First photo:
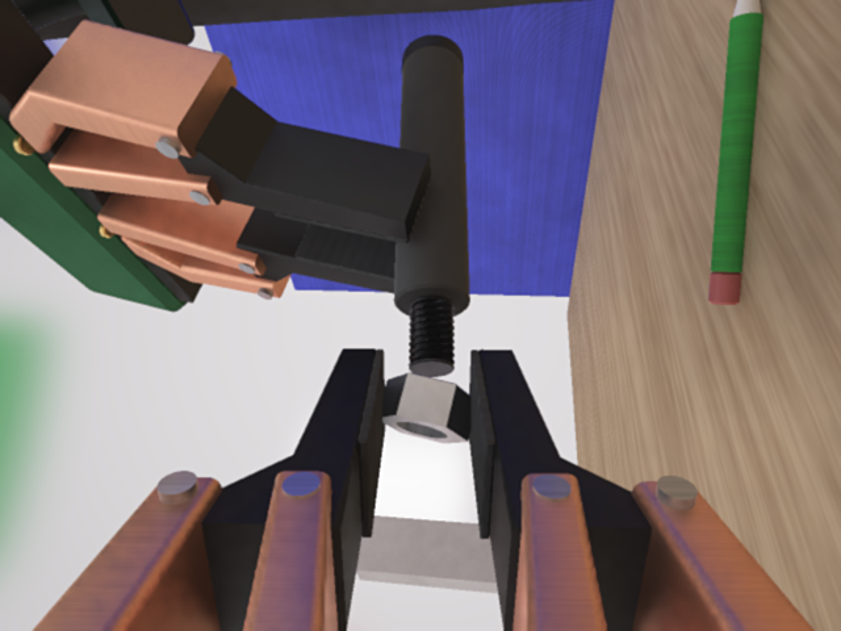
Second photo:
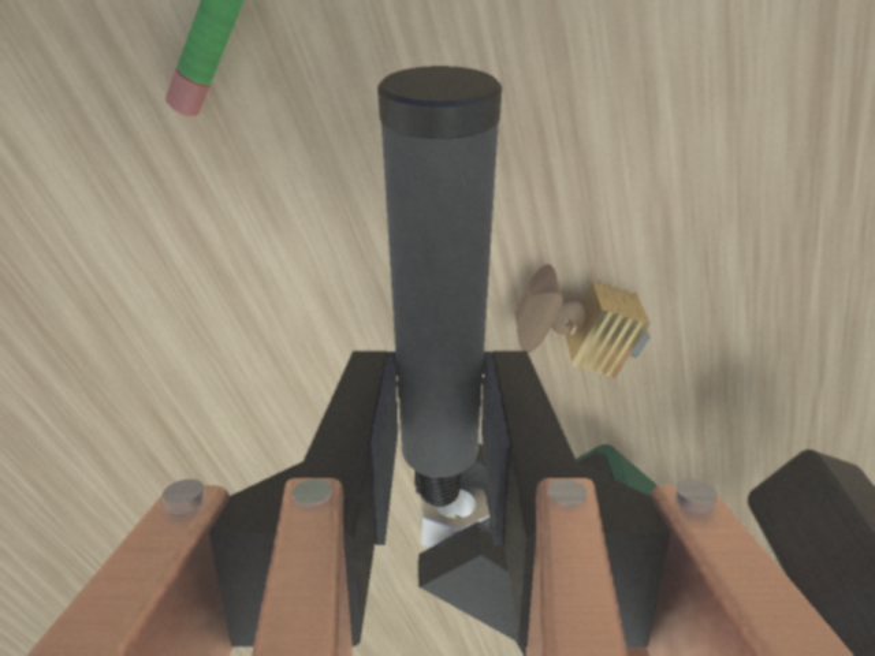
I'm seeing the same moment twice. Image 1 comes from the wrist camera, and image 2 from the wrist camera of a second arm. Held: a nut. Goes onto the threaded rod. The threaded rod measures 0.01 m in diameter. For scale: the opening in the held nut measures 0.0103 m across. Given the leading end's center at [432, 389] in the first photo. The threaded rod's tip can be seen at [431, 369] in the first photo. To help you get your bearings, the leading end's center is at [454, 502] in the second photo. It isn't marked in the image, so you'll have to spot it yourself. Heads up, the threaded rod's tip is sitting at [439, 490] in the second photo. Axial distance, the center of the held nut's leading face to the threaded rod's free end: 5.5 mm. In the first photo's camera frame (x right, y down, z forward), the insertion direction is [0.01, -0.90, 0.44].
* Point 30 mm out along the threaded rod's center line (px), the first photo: [431, 520]
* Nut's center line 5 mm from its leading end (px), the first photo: [426, 413]
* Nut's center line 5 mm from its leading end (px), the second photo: [453, 518]
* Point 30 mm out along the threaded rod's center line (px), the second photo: [439, 558]
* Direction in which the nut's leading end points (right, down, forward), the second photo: [0.04, -0.90, -0.43]
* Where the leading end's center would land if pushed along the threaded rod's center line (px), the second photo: [455, 489]
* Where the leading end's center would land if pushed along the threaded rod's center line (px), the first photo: [432, 363]
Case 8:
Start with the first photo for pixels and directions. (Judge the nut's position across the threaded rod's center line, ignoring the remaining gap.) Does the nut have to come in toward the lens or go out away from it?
out
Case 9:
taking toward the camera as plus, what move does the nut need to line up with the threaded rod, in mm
-4 mm
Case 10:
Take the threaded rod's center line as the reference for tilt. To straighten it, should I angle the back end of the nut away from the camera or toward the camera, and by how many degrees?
Toward the camera, 3.1 degrees
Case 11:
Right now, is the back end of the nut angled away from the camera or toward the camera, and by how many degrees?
Away from the camera, 3.1 degrees
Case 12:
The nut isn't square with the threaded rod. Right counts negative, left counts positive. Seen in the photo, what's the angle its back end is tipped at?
13.6°
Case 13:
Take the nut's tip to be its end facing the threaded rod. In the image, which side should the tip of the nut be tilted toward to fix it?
Left
